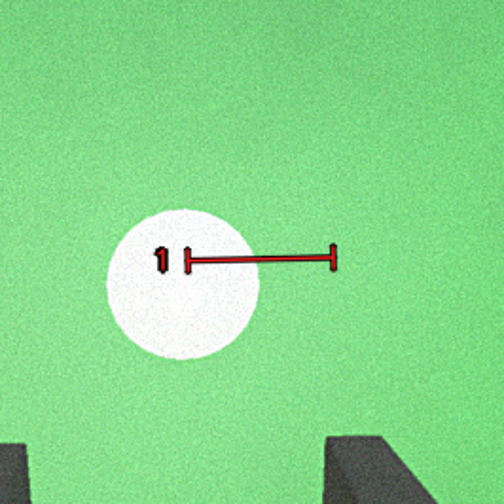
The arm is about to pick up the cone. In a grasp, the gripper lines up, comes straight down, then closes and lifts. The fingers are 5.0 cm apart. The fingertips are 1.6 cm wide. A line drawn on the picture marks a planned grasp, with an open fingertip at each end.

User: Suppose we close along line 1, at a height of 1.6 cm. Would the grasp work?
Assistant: No
